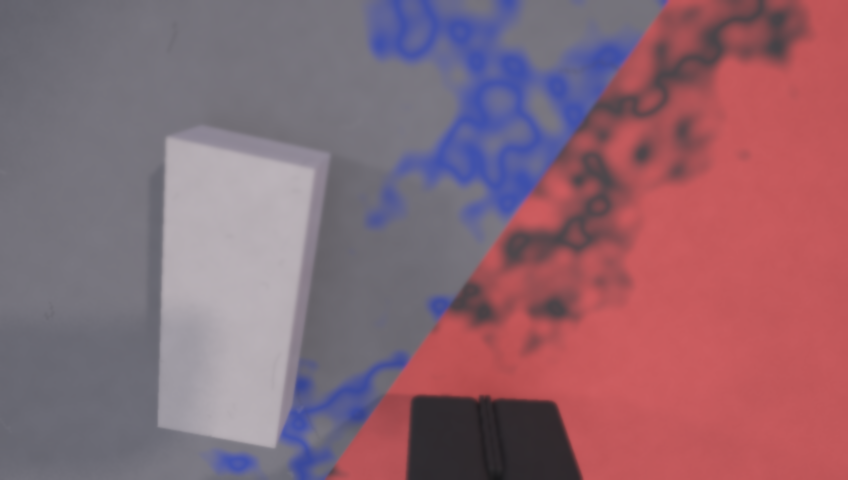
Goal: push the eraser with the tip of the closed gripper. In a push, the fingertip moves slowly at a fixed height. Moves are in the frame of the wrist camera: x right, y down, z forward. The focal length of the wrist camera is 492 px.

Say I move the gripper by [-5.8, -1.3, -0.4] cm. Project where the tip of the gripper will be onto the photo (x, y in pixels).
[199, 369]

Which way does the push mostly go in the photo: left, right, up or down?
left

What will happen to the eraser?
It slides, and turns clockwise by about 50° (seen from above).
